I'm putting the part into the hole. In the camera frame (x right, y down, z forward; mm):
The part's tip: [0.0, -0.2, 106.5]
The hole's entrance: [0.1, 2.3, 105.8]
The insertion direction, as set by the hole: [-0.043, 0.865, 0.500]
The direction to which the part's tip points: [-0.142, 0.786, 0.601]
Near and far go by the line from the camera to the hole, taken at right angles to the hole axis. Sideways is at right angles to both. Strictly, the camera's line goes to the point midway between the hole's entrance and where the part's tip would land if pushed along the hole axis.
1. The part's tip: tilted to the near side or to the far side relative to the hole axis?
far side

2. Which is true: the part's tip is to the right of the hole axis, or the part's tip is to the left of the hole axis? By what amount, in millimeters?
0.2 mm left

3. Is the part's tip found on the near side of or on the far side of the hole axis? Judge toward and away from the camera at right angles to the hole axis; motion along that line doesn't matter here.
far side

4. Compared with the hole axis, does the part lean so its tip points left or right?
left
